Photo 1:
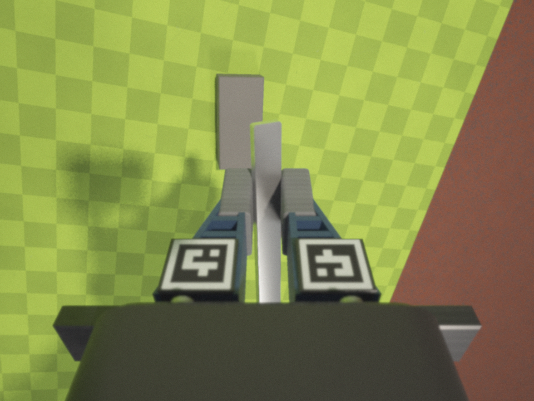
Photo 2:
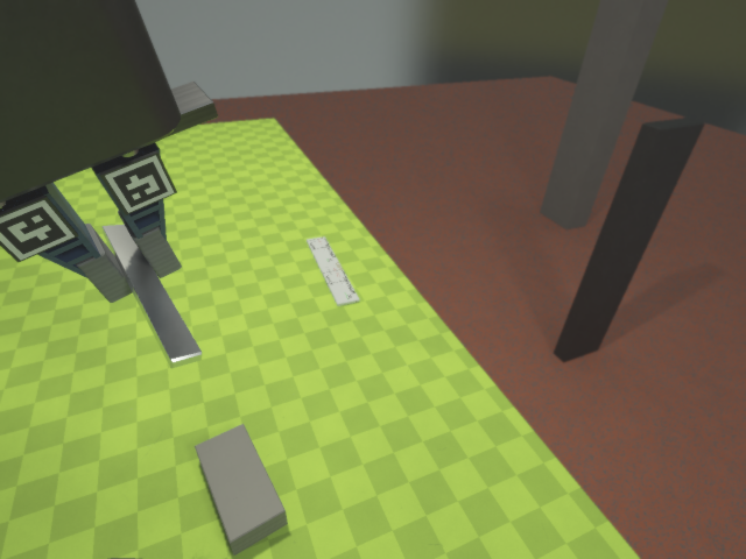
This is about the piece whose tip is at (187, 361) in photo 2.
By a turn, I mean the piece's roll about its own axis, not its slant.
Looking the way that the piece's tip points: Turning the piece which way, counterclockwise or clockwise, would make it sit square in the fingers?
Clockwise

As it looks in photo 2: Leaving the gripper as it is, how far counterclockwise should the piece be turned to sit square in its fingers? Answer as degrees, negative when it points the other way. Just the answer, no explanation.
25

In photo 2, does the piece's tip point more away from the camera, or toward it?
Toward

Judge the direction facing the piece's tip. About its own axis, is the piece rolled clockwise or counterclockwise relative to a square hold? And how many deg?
Clockwise, 25°

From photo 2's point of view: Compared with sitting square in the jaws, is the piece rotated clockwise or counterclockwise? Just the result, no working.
Clockwise
